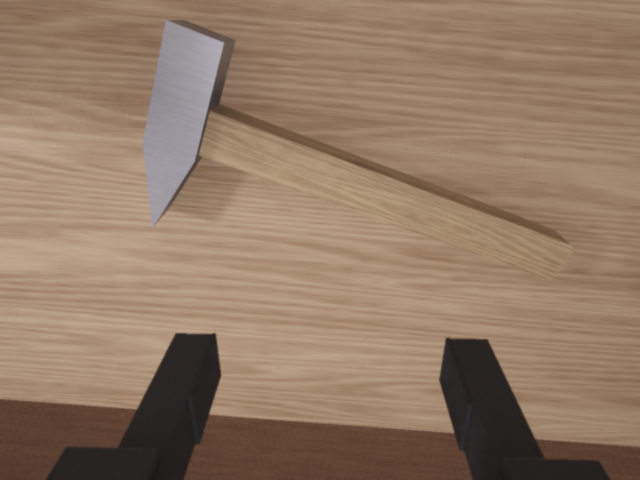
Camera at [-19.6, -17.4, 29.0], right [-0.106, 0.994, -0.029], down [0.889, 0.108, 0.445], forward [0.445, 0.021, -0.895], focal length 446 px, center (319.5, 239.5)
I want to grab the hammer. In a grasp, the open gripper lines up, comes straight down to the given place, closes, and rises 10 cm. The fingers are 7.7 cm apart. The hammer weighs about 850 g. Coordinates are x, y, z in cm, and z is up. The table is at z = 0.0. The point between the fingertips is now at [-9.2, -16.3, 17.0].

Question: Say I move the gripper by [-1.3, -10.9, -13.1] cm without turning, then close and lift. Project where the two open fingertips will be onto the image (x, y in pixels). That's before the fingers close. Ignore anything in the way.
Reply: [87, 168] and [216, 170]

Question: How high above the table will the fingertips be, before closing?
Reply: 3.8 cm

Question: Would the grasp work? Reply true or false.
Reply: false
